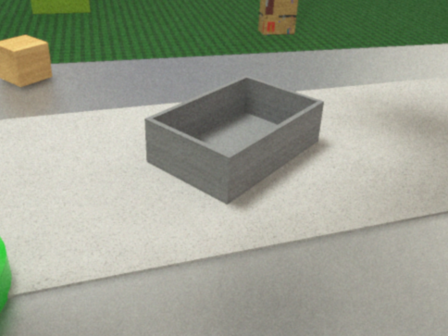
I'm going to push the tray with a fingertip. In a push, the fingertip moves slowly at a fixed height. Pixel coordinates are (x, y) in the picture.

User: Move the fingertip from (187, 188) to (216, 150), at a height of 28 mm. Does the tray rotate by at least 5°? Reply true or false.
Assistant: false
